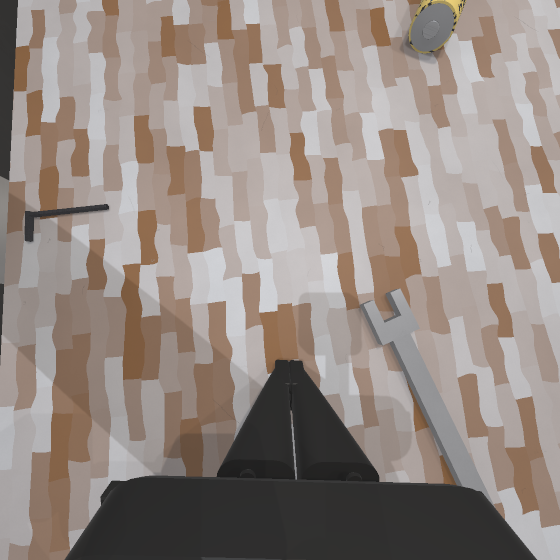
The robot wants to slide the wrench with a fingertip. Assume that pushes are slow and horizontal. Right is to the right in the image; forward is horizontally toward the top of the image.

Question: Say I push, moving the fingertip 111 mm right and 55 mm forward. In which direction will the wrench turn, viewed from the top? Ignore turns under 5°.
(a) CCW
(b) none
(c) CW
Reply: c

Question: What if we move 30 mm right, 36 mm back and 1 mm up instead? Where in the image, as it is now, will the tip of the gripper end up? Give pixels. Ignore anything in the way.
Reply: [333, 428]

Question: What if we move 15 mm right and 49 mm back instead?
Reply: [311, 450]

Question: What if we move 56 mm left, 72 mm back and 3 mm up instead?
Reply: [200, 494]
